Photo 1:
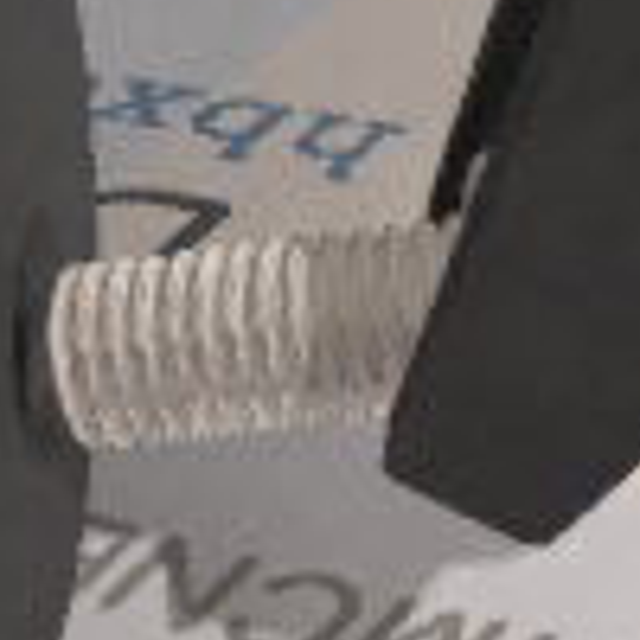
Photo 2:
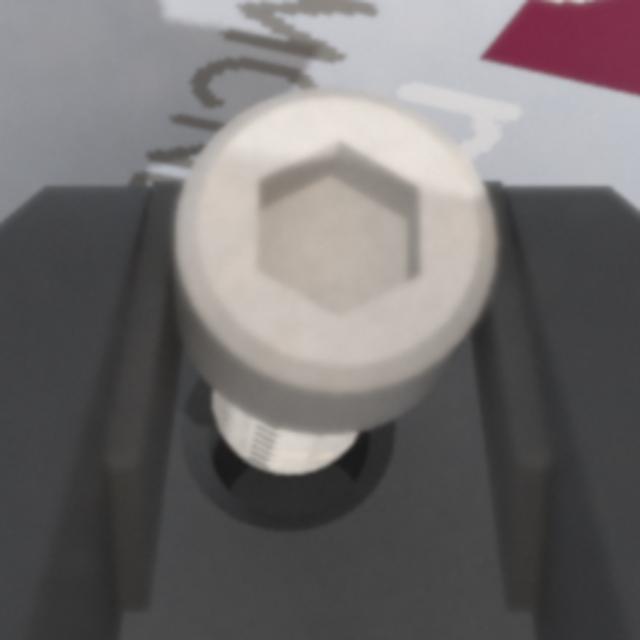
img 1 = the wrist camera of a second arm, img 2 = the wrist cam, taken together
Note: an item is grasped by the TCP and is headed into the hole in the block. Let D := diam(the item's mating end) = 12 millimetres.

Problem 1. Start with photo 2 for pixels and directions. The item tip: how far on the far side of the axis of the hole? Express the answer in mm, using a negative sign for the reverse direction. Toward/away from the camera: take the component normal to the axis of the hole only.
+1.3

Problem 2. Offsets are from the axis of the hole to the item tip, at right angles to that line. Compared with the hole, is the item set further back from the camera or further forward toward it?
Further back

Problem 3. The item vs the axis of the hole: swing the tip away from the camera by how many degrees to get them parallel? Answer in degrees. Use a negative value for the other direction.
-11

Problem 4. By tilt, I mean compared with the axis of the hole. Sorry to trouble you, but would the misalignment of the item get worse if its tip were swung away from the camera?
Yes

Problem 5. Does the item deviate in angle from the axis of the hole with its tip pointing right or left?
left

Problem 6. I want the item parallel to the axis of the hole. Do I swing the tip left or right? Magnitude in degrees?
right, 5 deg

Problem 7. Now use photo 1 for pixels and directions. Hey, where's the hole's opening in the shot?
(40, 338)

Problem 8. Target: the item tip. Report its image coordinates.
(79, 357)

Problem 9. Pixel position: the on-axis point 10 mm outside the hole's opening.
(200, 338)

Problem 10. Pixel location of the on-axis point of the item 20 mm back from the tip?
(388, 320)

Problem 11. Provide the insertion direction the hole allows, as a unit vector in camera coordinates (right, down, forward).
[-0.97, 0.00, 0.26]

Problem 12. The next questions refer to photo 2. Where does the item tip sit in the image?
(288, 399)

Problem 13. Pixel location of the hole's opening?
(288, 428)

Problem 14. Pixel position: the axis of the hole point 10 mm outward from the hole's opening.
(284, 370)

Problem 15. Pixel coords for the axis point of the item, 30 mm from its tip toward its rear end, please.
(325, 274)

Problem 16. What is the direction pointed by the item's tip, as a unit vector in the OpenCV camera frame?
[-0.09, 0.42, 0.90]

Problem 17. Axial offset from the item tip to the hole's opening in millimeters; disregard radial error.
2.3 mm

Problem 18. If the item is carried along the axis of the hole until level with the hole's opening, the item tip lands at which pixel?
(289, 412)

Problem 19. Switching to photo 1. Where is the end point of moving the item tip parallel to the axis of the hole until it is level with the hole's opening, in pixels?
(42, 357)

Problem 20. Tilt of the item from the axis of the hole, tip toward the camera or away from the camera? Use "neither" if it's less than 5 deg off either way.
away

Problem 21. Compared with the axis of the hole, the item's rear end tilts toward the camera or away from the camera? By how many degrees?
toward, 10 deg
